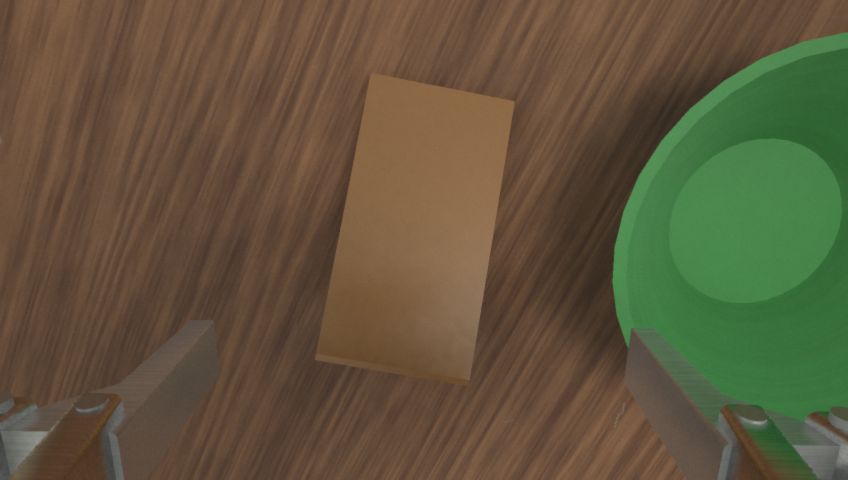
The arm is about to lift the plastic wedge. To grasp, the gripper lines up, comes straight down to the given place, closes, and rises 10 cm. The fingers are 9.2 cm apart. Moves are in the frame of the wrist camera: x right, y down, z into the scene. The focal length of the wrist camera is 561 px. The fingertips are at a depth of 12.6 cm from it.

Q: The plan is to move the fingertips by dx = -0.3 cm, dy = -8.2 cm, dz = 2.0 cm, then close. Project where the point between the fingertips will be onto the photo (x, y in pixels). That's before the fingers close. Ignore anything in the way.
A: (411, 21)

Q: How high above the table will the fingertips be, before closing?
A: 2.0 cm

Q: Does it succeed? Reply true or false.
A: false

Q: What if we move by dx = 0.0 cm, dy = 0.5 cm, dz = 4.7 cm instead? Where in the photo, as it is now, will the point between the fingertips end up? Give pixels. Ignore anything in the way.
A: (422, 338)

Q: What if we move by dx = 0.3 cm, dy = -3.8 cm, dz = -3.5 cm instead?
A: (438, 157)
